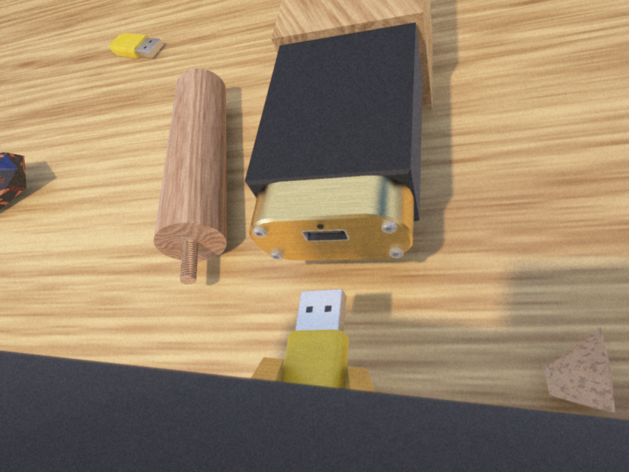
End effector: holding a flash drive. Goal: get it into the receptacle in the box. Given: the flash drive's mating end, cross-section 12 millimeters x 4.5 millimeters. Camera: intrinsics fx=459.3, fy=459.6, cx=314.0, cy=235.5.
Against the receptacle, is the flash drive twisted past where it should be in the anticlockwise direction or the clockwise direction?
anticlockwise

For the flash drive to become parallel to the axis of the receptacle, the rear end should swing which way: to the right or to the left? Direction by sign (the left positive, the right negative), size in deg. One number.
0.4

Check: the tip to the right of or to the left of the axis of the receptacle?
Right

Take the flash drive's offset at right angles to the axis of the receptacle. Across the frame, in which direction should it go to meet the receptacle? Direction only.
left

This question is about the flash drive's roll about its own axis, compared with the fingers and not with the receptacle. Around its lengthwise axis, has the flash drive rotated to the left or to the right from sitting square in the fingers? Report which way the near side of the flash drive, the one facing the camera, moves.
Left

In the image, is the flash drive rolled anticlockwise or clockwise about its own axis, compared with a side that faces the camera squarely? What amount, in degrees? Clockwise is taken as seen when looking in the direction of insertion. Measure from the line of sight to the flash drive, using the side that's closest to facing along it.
Anticlockwise, 22.7°

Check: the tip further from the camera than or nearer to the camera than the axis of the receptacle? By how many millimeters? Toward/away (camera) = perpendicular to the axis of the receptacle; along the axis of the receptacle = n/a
Nearer, 0.8 mm

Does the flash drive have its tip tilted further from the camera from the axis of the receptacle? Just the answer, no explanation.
Yes

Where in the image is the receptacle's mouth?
(325,235)

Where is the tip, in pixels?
(323,293)

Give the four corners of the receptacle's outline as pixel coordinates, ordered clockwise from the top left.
(302,231), (344,230), (348,239), (307,240)

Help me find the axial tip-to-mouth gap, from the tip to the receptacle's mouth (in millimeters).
18.6 mm

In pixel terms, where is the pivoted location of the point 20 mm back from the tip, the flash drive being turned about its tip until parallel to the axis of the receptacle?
(314,366)

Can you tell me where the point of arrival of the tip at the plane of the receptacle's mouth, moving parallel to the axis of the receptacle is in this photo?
(331,235)
